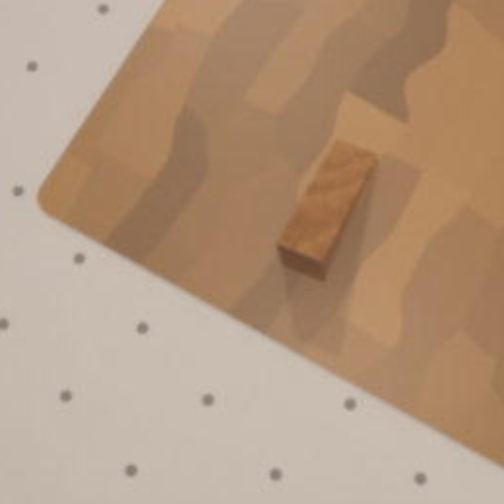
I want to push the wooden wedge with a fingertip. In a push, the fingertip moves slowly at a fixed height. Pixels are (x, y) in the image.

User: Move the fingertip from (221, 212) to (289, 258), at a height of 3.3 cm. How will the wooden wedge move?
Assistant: It slides, and turns counterclockwise by about 15° (seen from above).
